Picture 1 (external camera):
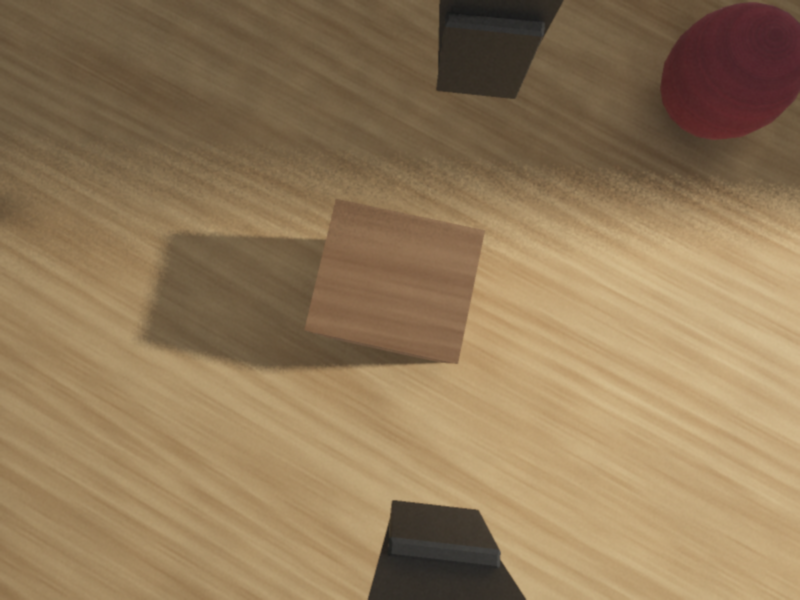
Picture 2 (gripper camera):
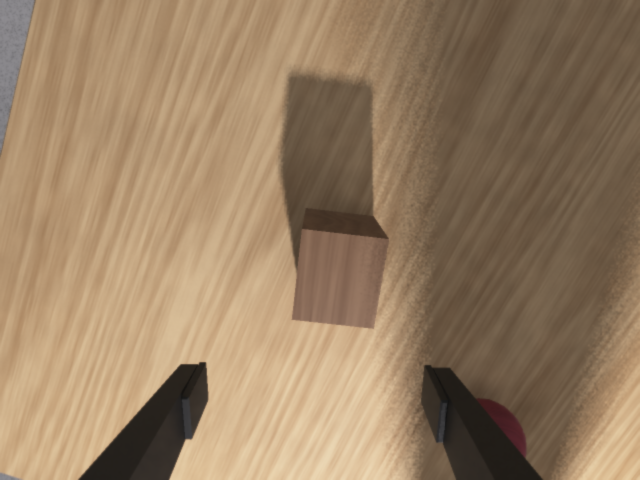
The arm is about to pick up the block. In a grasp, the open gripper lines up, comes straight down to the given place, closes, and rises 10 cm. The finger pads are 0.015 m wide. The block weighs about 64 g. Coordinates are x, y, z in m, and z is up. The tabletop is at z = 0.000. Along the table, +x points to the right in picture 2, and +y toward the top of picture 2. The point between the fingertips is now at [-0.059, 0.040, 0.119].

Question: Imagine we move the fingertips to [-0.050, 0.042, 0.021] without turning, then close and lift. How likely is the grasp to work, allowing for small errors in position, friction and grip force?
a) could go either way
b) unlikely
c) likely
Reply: c

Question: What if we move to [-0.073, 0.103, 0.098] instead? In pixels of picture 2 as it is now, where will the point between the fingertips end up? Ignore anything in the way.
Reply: [275, 186]

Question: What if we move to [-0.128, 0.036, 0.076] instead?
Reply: [160, 332]
